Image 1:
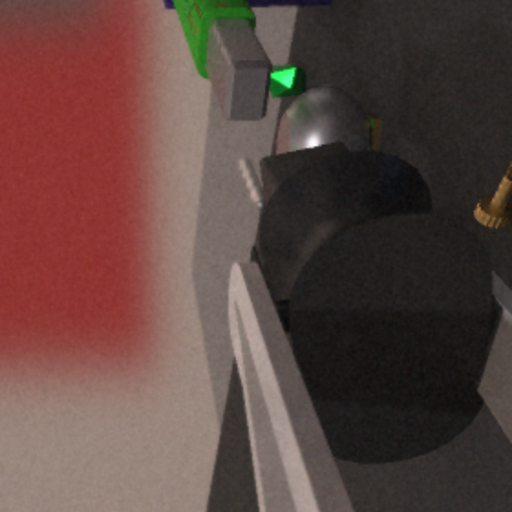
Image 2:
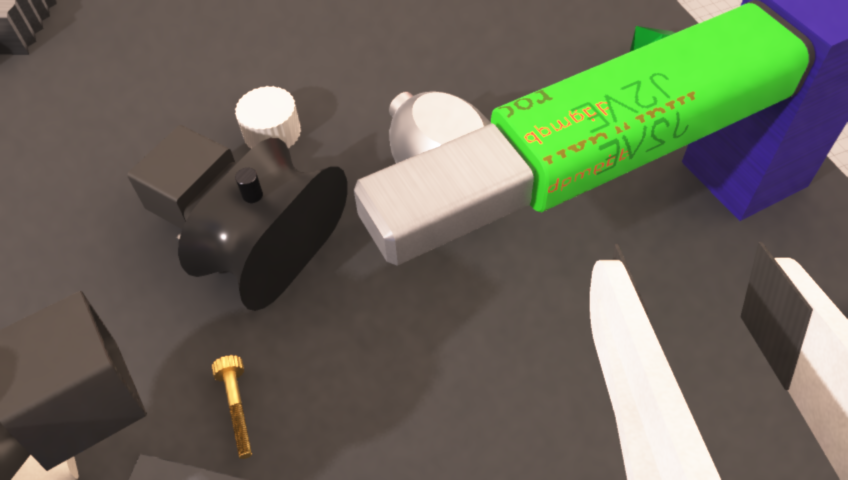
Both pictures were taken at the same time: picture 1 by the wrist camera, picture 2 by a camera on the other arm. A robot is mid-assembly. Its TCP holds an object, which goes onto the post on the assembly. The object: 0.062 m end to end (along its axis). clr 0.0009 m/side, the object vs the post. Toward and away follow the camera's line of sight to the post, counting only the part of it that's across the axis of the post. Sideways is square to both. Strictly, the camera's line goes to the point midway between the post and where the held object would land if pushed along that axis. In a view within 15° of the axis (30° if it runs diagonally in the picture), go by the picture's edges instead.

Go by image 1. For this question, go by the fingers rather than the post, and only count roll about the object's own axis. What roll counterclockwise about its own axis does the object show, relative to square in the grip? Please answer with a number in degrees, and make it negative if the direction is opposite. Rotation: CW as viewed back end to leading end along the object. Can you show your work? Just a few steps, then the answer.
Across its leading end, its midline runs from (264, 206) to (347, 189)
Square in the fingers, that would run from (264, 198) to (346, 197)
So it's rolled about 12° counterclockwise
Answer: 12
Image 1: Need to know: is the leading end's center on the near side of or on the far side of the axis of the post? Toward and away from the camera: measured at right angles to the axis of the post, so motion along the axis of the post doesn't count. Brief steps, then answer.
Image 1: leading end at (305, 197), post at (248, 94)
Image 2: leading end at (114, 351), post at (370, 225)
Let g be the gap along the axis, d the offset away from image 1's camera, and s the offset to the right in image 1
s ≈ 2.3 mm
In image 1 it looks 30.1 mm out along the axis: 0.47 g + 0.88 d - 0.01 s = 30.1
In image 2 it looks 66.3 mm out along the axis: 0.98 g + 0.17 d + 0.09 s = 66.3
Solving: g = 67.8 mm, d = -2.0 mm
Answer: near side
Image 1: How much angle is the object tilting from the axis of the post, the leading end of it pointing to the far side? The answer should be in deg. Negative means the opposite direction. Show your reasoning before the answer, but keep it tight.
Leading end at (305, 197)
50 mm back along its center line: (370, 314)
If it were straight, that would be at (370, 332)
The difference has a component of 16.2 px to the near side
At about 3.57 px/mm, that's 16.2 / 3.57 = 4.5 mm
Its back end leans asin(4.5 / 50) = 5° that way, so its leading end points to the far side
Answer: 5
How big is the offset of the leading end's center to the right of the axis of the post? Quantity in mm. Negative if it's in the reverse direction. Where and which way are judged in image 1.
2.3
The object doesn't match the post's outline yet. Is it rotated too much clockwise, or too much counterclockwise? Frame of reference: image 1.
It's rotated too much counterclockwise.
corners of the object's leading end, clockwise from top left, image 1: (258, 157), (344, 139), (350, 235), (270, 251)
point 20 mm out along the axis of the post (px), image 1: (261, 121)
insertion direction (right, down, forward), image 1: [-0.02, -0.58, 0.81]
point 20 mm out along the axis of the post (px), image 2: (298, 257)
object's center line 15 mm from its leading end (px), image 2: (50, 385)
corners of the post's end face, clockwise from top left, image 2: (353, 189), (384, 238), (387, 262), (357, 214)
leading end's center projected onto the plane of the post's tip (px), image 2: (375, 235)
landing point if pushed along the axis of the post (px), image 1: (253, 86)
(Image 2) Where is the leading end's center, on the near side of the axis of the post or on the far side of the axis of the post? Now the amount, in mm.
0.4 mm to the near side
